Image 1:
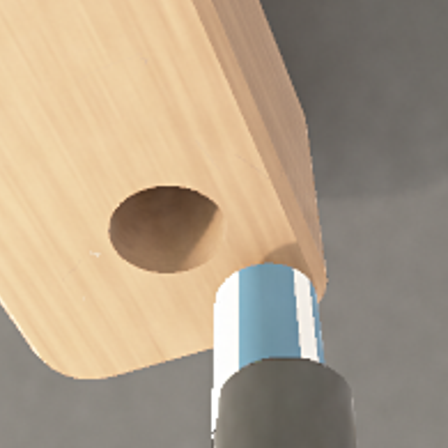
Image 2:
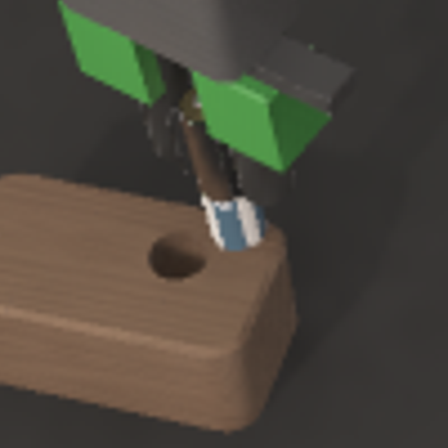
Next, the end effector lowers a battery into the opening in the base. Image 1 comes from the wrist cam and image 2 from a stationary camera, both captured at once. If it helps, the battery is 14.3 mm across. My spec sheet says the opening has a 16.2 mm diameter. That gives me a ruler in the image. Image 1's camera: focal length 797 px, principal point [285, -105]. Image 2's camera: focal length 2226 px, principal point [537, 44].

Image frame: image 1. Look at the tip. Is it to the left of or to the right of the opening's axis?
right
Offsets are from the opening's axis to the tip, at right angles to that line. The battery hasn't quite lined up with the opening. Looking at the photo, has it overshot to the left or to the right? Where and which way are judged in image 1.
It has overshot to the right.
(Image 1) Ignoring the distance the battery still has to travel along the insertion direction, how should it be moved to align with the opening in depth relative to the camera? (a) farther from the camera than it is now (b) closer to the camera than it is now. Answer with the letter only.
b
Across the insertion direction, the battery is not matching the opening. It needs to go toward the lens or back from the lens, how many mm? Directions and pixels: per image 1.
Toward the lens, 10.0 mm.
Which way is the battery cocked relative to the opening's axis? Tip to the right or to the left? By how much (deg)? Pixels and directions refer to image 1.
0 degrees
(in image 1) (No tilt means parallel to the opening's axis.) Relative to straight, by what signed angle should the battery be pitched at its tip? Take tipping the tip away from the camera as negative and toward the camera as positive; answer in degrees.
+4°
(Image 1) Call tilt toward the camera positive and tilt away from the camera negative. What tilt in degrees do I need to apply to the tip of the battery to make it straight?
+4°
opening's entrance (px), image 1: [167, 230]
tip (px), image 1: [266, 300]
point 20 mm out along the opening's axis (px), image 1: [155, 367]
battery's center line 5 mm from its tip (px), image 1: [267, 331]
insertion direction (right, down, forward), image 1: [-0.06, -0.40, 0.91]
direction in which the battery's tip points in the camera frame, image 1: [-0.06, -0.34, 0.94]
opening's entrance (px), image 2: [178, 255]
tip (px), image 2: [239, 230]
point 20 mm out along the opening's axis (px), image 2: [168, 208]
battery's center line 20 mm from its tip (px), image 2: [226, 181]
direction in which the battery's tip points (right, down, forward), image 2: [0.08, 0.70, 0.71]
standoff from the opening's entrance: 3.3 mm
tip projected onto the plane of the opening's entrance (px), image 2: [241, 238]
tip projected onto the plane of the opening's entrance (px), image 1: [265, 281]
